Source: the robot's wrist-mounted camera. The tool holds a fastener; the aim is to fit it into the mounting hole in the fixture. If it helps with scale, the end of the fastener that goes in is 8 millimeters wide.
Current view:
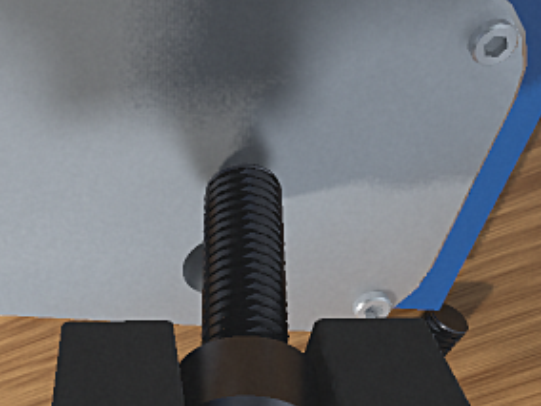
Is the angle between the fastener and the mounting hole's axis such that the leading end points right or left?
right
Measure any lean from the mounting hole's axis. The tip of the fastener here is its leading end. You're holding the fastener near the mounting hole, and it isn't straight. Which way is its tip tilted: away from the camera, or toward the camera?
toward
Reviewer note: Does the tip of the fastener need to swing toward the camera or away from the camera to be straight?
The tip needs to swing 4° away from the camera.
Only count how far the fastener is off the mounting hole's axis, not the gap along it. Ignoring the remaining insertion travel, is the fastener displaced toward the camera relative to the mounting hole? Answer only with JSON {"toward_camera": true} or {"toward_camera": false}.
{"toward_camera": true}
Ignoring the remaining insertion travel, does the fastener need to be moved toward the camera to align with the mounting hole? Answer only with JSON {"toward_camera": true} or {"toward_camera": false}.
{"toward_camera": false}
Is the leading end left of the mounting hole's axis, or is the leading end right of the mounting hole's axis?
right
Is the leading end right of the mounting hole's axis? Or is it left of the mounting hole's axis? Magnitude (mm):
4.2 mm right
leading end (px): [242, 190]
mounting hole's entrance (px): [220, 266]
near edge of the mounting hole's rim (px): [213, 238]
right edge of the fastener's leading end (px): [280, 184]
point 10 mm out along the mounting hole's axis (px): [234, 327]
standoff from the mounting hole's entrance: 1.9 mm
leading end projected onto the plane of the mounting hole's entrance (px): [239, 179]
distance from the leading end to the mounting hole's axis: 12.1 mm
